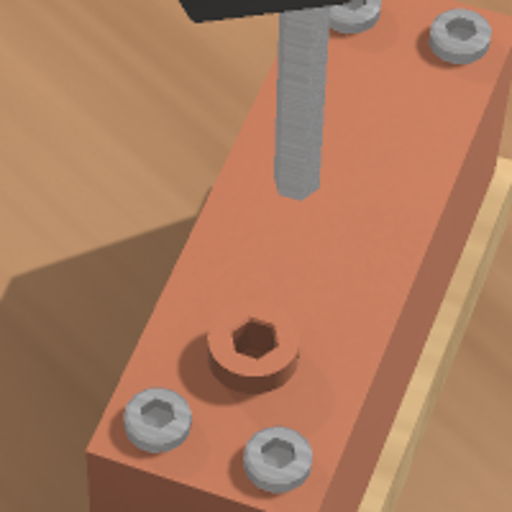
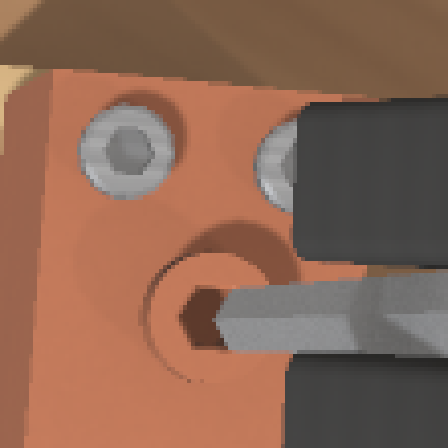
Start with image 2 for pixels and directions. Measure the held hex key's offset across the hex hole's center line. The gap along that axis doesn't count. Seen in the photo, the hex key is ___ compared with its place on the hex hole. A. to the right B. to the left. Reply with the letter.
B
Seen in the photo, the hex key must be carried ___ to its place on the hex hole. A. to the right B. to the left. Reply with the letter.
A
